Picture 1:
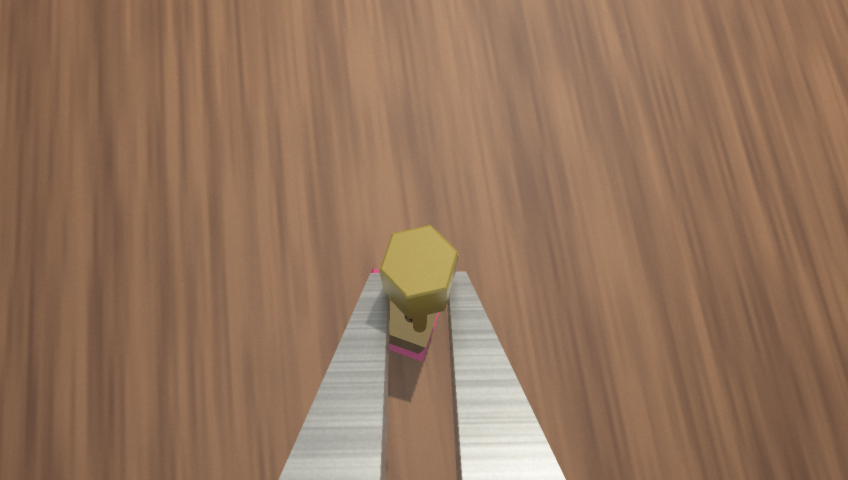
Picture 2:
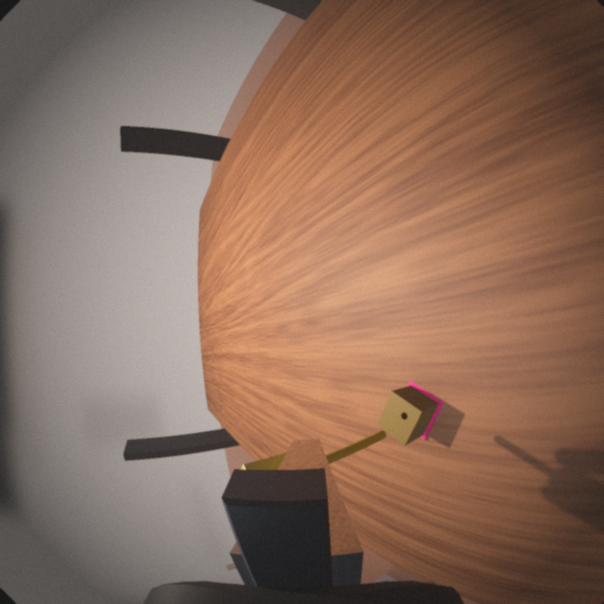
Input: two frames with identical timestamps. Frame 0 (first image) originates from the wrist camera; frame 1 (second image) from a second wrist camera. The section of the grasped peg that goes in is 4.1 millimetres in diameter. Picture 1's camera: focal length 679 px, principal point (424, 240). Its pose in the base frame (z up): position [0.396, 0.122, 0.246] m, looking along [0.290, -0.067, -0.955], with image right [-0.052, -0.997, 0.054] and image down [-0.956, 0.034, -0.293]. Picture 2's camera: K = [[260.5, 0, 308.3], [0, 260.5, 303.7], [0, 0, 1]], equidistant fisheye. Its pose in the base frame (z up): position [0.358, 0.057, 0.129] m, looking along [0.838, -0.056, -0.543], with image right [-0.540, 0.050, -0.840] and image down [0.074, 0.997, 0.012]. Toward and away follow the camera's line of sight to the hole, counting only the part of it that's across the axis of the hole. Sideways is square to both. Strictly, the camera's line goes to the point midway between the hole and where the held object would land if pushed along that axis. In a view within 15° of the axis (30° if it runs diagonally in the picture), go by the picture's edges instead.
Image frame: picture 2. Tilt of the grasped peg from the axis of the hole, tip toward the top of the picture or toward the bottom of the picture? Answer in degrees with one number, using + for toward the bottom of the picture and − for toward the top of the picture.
-3
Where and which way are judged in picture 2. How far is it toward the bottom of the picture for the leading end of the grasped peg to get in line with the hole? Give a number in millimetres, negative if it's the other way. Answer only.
-4.2
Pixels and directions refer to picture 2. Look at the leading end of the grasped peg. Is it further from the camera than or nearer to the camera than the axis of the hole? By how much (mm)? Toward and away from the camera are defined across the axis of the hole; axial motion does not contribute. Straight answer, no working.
Nearer, 5.6 mm
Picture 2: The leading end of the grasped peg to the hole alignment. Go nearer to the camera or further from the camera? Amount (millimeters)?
Further, 5.6 mm
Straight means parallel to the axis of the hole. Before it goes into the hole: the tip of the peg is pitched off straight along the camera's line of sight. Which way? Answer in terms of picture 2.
Toward the lens
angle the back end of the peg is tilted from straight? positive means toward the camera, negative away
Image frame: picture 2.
-8°
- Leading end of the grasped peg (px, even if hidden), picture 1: (419, 326)
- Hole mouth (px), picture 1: (411, 316)
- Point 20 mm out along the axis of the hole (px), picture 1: (418, 306)
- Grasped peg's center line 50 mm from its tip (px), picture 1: (419, 277)
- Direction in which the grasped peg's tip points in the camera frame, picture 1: [0.00, 0.34, 0.94]
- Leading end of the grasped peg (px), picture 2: (383, 433)
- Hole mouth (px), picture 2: (404, 416)
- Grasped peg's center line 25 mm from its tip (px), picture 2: (338, 454)
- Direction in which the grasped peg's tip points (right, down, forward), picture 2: [0.86, -0.06, 0.50]
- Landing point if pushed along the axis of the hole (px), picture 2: (414, 419)
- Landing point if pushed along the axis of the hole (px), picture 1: (410, 337)
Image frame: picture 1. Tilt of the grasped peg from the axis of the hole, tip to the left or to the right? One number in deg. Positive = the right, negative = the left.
7
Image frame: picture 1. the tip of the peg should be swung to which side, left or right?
left
